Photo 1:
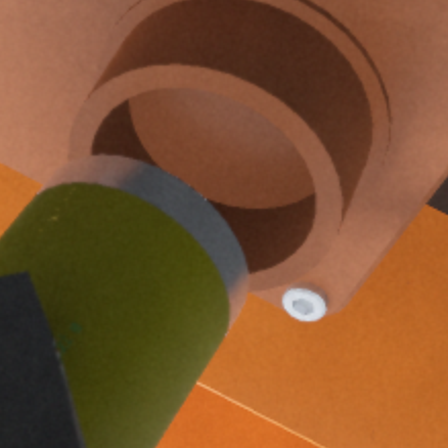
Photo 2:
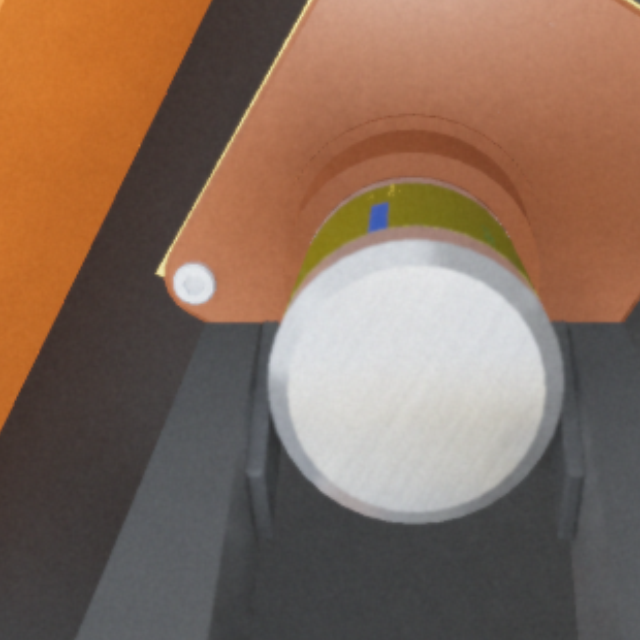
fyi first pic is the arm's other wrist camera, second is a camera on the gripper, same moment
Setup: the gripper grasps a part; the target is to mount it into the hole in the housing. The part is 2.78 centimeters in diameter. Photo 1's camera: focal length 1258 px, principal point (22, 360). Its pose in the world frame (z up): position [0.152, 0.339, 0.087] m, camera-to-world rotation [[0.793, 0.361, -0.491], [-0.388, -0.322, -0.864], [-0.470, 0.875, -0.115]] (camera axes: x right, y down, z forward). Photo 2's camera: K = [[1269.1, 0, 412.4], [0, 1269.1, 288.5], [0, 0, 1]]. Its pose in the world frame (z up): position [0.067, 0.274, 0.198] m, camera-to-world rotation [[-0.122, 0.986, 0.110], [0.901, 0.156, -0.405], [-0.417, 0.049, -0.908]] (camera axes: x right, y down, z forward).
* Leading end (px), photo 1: (148, 240)
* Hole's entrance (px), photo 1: (199, 186)
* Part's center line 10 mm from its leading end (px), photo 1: (109, 294)
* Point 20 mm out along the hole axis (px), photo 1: (143, 296)
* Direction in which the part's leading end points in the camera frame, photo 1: [0.51, -0.68, 0.53]
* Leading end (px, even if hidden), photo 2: (411, 282)
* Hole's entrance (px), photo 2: (411, 278)
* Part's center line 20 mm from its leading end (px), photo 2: (413, 319)
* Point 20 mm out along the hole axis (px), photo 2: (411, 330)
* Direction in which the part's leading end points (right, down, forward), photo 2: [-0.01, -0.22, 0.98]
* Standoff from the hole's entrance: 10 mm
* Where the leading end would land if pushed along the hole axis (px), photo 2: (411, 257)
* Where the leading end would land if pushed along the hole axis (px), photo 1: (177, 185)
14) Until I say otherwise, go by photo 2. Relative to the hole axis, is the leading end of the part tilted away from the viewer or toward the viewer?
Away
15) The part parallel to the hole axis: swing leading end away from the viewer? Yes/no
No
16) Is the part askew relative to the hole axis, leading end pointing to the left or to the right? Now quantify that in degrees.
1° left
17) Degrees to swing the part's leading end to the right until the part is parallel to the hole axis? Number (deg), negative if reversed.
1
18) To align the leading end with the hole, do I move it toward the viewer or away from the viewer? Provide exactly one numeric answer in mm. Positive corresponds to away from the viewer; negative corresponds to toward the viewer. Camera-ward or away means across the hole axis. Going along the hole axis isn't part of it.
3
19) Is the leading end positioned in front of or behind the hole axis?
In front
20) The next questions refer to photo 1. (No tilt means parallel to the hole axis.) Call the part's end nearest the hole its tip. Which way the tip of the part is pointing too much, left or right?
It points too much to the right.
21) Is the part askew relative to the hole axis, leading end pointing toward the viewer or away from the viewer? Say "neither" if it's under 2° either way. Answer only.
Toward
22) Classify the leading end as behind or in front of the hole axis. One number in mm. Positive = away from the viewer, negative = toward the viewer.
2
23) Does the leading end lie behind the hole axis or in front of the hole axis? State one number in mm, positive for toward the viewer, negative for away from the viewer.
-2
